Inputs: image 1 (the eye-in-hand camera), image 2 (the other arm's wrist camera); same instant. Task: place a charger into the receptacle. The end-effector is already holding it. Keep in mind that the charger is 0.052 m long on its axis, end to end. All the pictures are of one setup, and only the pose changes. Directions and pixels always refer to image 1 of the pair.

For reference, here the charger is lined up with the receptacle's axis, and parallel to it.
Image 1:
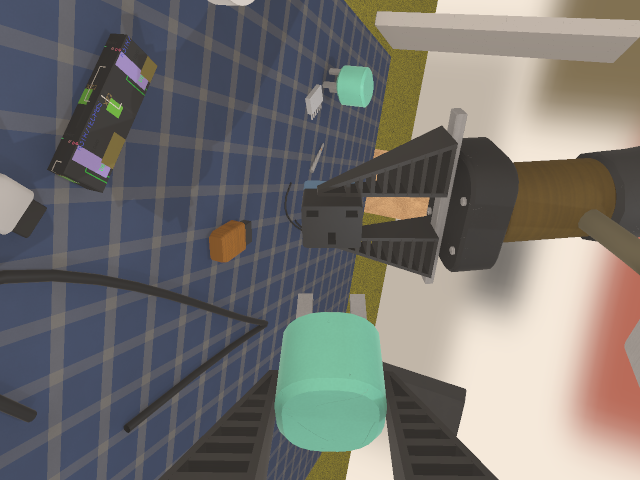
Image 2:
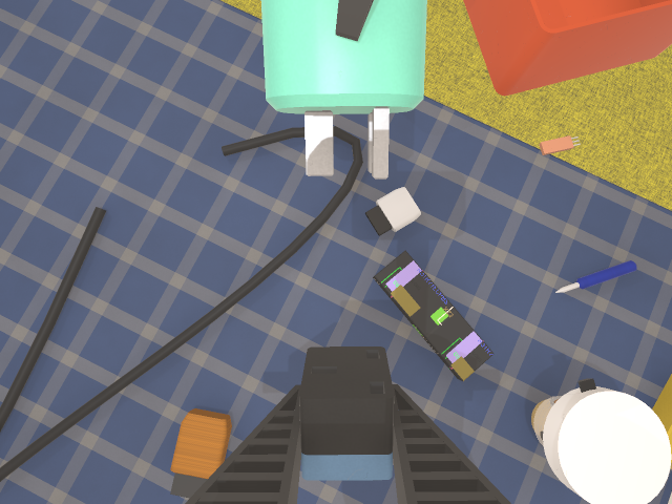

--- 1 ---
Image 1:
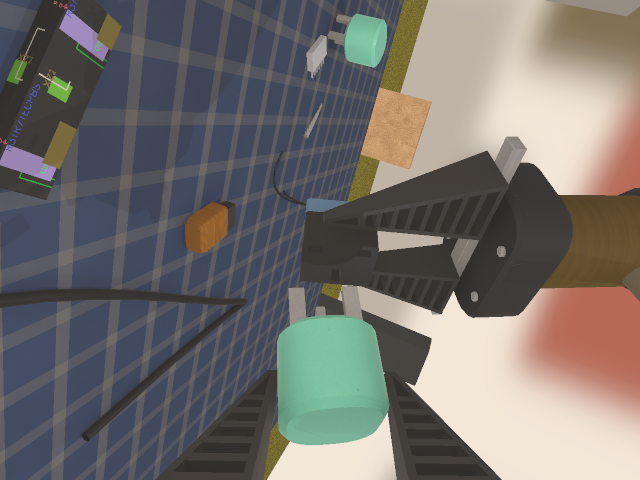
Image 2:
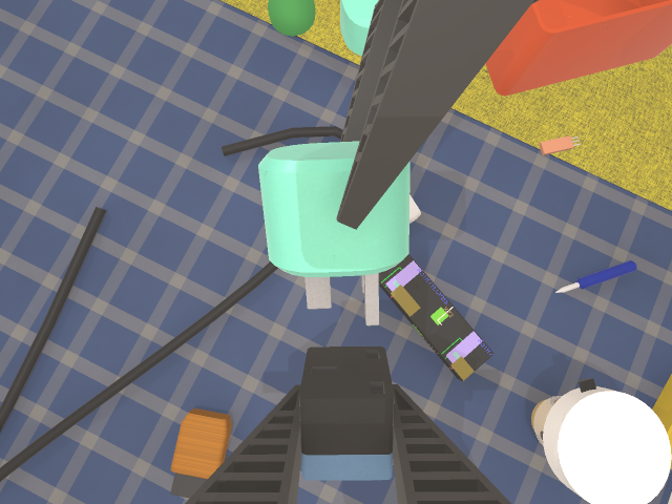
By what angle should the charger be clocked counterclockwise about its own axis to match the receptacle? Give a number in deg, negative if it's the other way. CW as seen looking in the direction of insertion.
-1
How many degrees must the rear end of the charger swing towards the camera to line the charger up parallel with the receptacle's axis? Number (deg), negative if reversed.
3
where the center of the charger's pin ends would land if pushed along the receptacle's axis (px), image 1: (322, 265)
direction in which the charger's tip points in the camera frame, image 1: [-0.10, -0.75, 0.66]

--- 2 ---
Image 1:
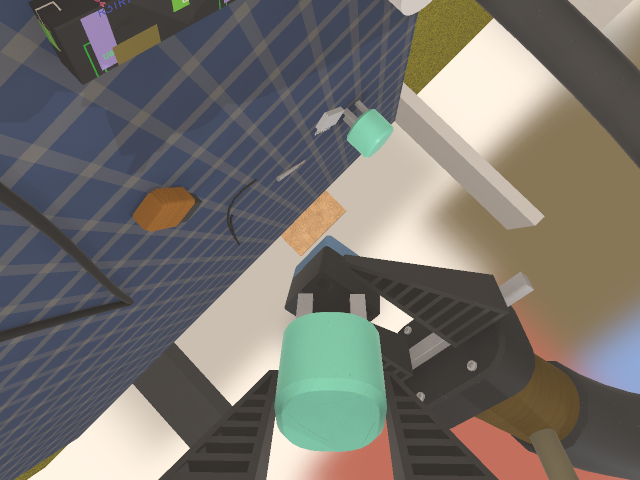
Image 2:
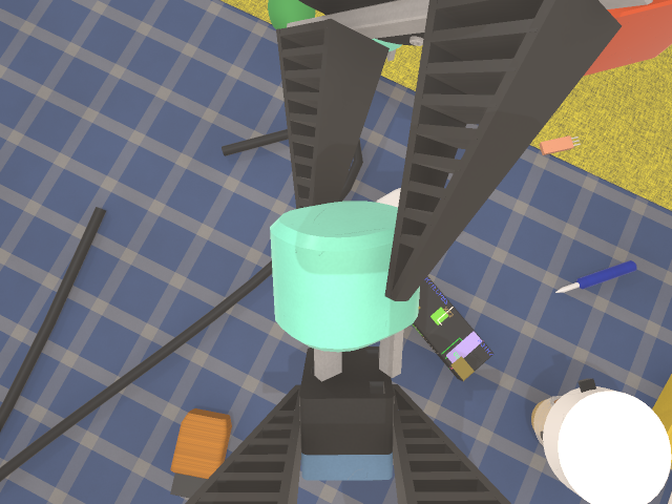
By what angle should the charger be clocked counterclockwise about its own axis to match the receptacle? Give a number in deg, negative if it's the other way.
-38
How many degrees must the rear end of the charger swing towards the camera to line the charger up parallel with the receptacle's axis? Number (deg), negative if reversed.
3
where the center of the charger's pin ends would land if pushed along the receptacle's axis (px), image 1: (331, 310)
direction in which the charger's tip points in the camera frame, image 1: [0.01, -0.60, 0.80]

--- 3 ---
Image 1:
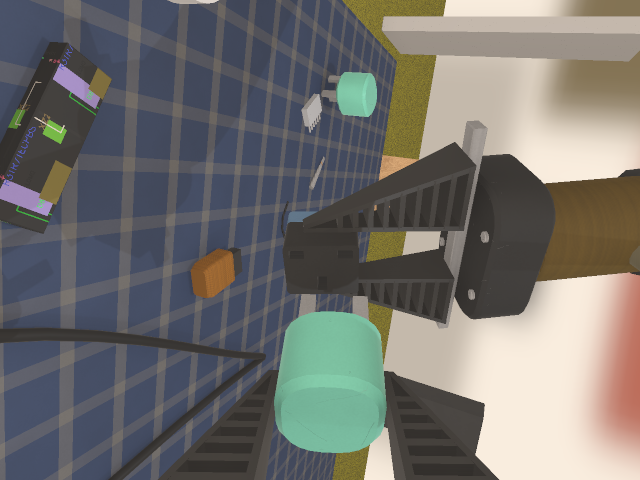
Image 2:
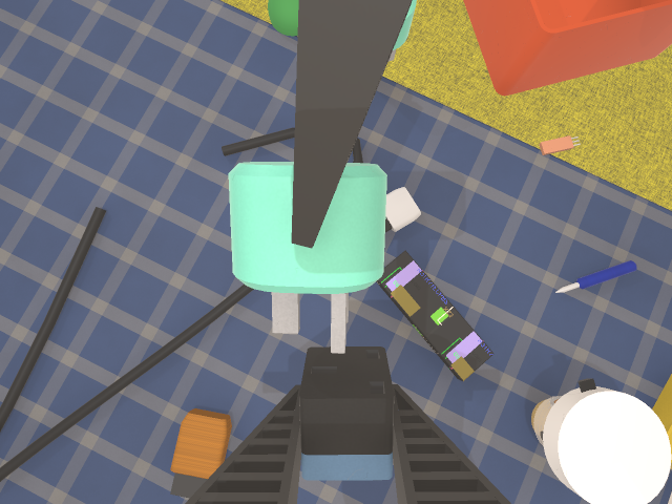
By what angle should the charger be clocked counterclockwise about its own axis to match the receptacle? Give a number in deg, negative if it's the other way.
2
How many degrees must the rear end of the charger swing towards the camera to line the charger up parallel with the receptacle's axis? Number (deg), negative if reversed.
-1
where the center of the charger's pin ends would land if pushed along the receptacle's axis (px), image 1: (334, 289)
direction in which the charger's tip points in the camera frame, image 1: [0.04, -0.57, 0.82]

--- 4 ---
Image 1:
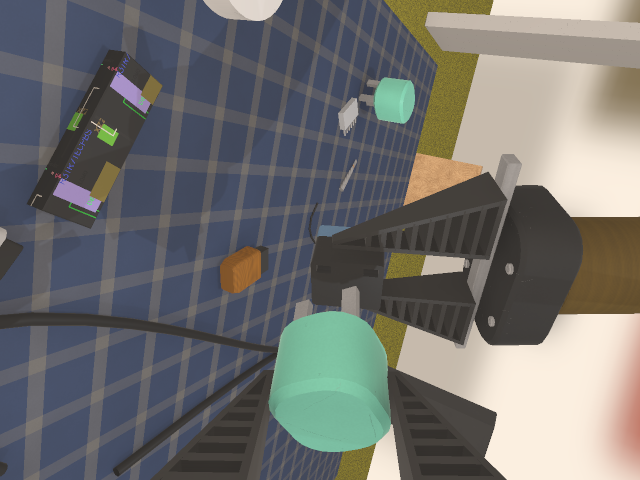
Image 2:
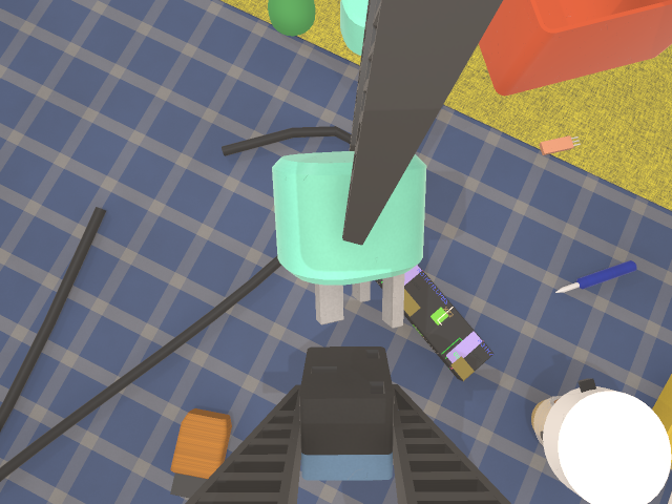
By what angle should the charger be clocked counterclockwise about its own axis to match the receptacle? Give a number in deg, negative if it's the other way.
-25
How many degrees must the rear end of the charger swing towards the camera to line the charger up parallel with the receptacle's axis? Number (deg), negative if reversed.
0
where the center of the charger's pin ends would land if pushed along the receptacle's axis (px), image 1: (340, 283)
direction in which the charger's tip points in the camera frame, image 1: [0.06, -0.61, 0.79]
